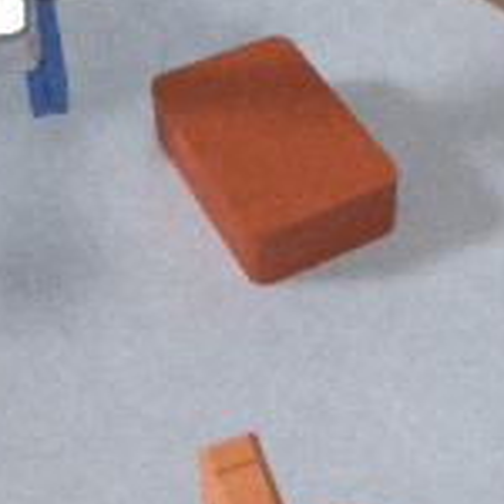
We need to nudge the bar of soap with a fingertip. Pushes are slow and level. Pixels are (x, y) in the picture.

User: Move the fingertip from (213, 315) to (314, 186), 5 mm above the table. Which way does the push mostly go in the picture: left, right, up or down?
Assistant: up

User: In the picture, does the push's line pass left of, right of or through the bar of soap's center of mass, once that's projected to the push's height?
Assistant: Right of it

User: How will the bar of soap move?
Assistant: It slides, and turns counterclockwise by about 40° (seen from above).
